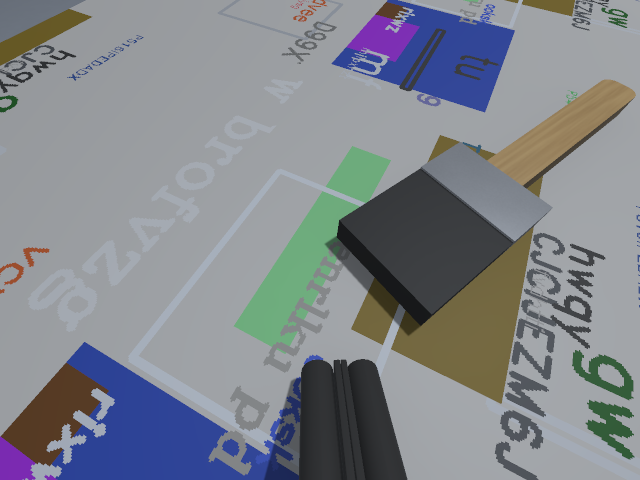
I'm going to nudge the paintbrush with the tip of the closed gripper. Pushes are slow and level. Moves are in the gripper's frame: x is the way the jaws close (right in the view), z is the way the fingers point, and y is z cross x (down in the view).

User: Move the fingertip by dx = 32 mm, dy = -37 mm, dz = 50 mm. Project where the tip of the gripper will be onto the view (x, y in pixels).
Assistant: (408, 213)

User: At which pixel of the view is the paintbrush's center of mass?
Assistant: (497, 182)

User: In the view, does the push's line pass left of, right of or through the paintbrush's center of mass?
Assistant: Left of it

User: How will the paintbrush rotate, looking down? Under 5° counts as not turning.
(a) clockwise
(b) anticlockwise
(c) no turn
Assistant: a
